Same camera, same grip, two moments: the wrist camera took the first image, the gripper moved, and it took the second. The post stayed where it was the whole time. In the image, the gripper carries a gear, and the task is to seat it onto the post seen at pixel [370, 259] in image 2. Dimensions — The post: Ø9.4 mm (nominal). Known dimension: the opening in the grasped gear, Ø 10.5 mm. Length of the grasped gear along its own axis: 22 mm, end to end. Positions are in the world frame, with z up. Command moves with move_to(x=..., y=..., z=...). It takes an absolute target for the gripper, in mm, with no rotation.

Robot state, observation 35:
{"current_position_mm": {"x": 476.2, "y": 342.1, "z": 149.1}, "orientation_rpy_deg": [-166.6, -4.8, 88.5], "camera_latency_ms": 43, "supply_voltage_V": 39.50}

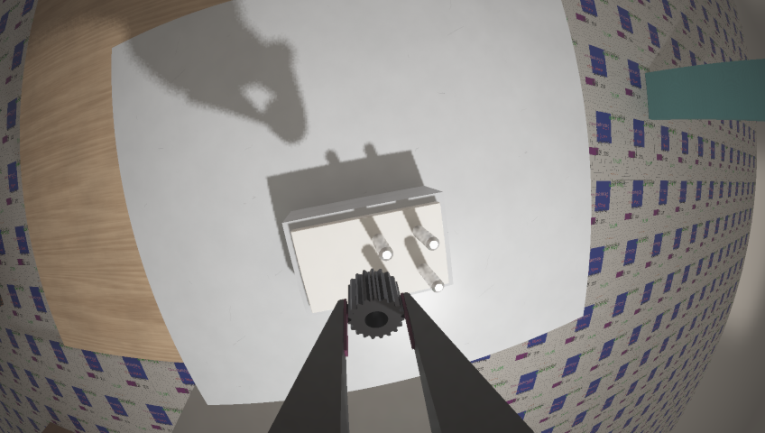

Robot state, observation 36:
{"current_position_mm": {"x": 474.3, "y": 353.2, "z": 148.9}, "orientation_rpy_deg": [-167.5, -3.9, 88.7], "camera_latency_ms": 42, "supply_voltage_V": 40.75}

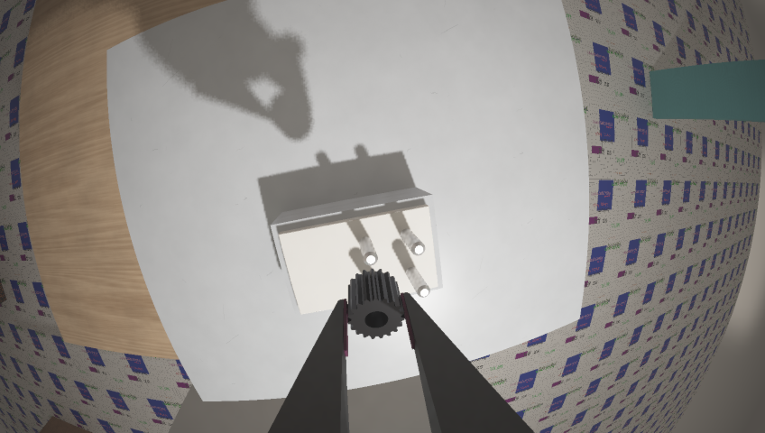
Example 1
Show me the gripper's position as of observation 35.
{"x": 476.2, "y": 342.1, "z": 149.1}
